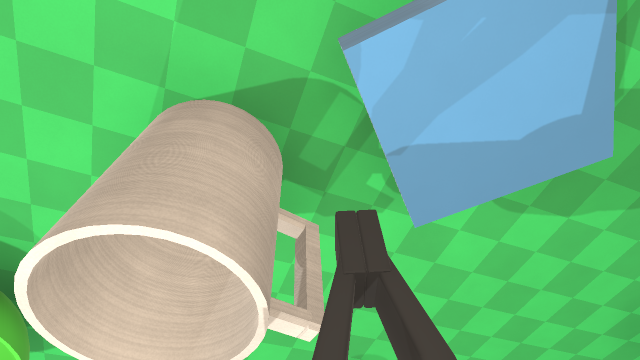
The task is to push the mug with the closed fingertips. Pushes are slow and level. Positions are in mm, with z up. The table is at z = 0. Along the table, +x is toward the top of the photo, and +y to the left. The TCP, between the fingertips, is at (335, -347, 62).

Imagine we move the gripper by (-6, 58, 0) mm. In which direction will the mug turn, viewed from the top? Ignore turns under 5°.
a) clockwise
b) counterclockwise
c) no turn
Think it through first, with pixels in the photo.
The push goes from (354, 229) to (224, 243).
In the photo, it goes mostly left.
The center of mass is at (206, 216). Projected to the push's height, it's at (196, 243).
The push's line passes through the center of mass.
Pushing left, through the center of mass, slides it with almost no turn.
Answer: c
